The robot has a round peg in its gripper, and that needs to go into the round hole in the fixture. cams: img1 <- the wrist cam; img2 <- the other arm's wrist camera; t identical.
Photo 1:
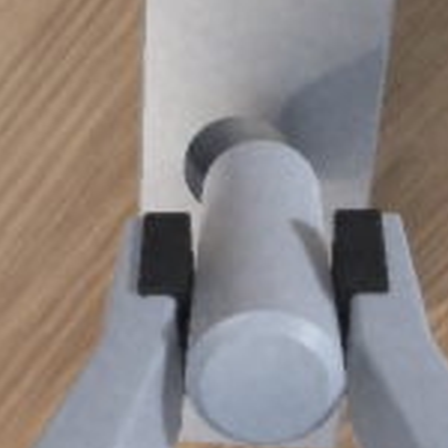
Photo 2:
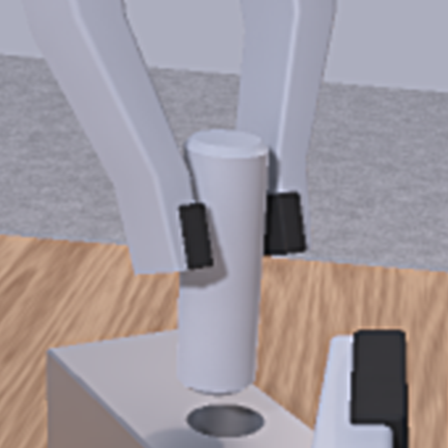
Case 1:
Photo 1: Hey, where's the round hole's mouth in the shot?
(238, 168)

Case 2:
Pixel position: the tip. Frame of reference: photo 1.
(260, 190)

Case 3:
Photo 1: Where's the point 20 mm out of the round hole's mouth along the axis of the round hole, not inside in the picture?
(237, 214)

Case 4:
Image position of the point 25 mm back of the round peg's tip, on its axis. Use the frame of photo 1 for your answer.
(261, 253)

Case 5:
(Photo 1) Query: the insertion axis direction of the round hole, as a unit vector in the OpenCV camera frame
[0.03, -0.47, 0.88]

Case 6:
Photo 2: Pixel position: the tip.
(215, 382)

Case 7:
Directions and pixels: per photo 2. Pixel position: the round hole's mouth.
(225, 420)

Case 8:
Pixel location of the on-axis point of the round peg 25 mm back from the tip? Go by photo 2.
(219, 290)

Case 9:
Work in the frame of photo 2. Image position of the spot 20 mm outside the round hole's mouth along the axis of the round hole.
(228, 349)

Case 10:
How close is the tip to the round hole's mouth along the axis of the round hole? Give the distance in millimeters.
11.9 mm

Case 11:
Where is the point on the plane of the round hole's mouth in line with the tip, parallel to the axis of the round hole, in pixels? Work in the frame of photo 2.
(214, 424)

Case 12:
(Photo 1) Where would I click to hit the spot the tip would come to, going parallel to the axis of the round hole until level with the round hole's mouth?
(260, 163)

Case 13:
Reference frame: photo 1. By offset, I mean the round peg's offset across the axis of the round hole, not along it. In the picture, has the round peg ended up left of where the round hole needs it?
No

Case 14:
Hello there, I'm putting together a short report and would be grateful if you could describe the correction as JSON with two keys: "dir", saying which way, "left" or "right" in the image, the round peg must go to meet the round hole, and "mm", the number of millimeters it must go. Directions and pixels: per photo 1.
{"dir": "left", "mm": 3.9}

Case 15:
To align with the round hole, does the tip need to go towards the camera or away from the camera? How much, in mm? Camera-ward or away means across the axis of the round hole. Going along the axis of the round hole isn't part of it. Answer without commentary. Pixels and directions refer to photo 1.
0.9 mm away

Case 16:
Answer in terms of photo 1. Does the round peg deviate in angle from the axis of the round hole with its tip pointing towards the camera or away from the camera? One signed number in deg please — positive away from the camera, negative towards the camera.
+1

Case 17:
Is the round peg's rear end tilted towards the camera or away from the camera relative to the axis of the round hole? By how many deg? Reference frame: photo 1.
1 degree towards
